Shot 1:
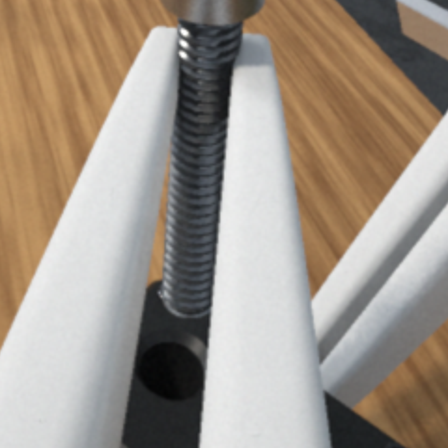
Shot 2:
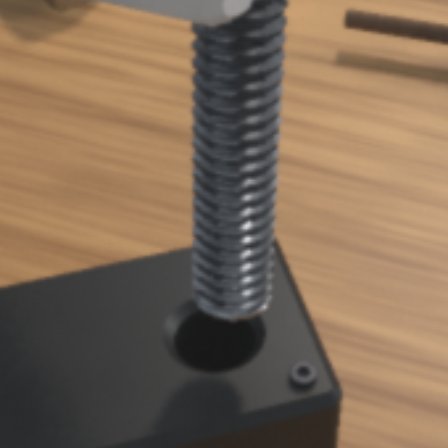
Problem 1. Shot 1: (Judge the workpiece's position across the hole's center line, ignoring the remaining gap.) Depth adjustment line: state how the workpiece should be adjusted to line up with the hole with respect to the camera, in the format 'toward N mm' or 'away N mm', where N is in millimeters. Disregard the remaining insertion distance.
toward 4.4 mm
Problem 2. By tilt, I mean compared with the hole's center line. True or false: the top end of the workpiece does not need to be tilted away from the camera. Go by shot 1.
False
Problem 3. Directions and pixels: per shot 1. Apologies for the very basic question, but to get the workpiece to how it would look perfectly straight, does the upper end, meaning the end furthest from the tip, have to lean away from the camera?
Yes
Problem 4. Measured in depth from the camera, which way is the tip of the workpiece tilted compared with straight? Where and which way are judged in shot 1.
Away from the camera
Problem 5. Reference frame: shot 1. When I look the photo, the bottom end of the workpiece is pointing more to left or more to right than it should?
right
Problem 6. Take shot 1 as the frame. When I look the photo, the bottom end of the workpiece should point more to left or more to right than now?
left
